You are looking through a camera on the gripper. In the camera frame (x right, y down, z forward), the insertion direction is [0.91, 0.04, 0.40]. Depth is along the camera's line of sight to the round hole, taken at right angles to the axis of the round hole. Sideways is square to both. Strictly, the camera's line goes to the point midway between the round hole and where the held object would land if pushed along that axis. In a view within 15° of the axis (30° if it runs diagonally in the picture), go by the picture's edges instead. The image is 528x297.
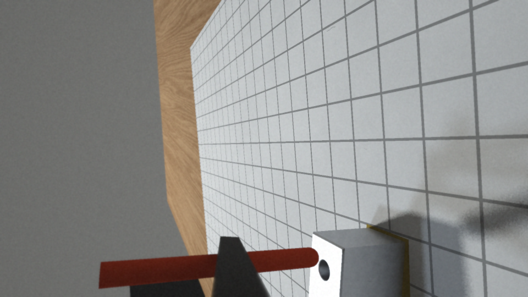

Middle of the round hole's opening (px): [323, 270]
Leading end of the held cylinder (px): [317, 256]
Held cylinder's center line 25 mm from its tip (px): [253, 262]
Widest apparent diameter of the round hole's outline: 21 px
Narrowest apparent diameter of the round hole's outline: 11 px
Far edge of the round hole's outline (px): [318, 270]
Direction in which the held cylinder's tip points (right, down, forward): [0.91, 0.06, 0.40]
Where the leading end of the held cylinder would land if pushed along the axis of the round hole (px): [333, 254]
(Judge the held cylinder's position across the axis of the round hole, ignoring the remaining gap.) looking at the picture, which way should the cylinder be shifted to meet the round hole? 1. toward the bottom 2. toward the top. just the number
1
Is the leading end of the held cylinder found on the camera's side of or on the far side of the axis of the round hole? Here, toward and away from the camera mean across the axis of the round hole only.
Camera's side
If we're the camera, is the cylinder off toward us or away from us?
toward us
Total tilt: 1°
